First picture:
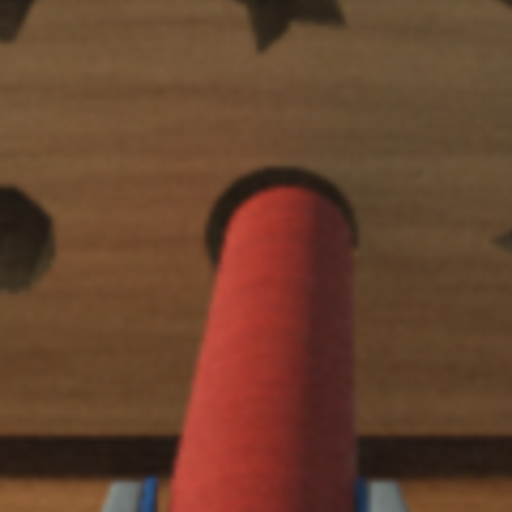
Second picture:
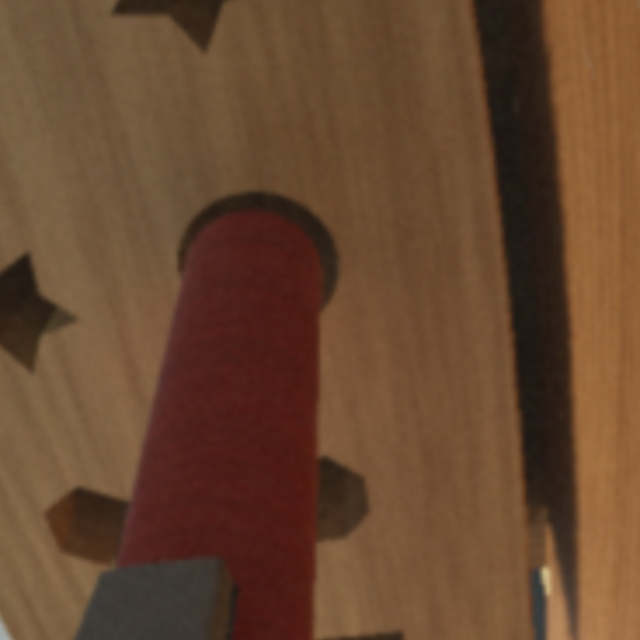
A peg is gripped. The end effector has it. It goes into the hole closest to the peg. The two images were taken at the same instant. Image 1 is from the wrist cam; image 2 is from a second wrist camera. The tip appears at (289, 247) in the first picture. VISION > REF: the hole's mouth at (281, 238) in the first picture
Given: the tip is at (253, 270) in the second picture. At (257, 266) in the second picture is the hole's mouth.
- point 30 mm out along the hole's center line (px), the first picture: (285, 313)
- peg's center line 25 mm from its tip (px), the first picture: (283, 312)
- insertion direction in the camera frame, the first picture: [0.00, -0.51, 0.86]
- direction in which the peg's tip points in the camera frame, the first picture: [0.06, -0.52, 0.85]
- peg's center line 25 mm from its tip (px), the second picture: (242, 359)
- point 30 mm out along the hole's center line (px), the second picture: (238, 361)
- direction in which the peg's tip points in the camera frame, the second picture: [0.03, -0.68, 0.73]
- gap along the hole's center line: 4.1 mm
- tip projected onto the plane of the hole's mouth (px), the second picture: (255, 260)
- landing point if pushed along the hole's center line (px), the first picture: (289, 238)
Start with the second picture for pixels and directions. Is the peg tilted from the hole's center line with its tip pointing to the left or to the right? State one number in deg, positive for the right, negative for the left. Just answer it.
-2
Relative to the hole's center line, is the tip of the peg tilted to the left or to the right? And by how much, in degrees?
2 deg left
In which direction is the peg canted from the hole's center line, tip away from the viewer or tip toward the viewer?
toward
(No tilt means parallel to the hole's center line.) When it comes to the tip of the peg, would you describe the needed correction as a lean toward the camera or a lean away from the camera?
Away
